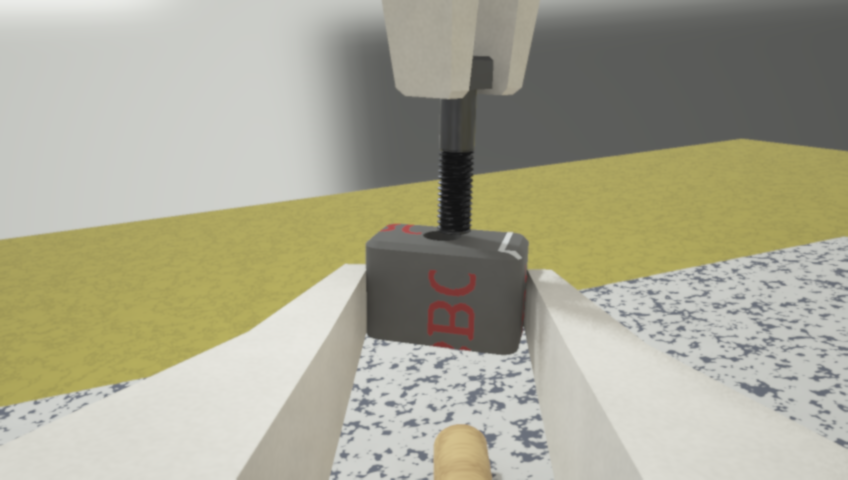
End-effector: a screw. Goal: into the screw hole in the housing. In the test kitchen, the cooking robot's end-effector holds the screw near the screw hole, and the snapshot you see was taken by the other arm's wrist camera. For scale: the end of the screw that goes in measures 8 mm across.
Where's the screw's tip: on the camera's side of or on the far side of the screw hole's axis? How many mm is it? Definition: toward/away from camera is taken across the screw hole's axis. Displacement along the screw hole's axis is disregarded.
2.1 mm to the camera's side
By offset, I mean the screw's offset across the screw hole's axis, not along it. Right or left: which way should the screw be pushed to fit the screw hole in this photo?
It should be pushed to the left.
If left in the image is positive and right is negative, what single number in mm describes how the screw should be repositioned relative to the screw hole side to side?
+2.7 mm
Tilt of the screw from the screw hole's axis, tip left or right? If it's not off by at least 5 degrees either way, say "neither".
neither
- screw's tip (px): (454, 230)
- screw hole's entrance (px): (442, 235)
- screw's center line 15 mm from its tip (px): (456, 164)
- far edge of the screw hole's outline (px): (442, 230)
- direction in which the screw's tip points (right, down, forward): [-0.02, 0.96, 0.28]
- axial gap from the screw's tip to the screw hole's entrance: 1.9 mm
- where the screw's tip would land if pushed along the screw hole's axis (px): (453, 238)
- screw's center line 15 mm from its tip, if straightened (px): (455, 164)
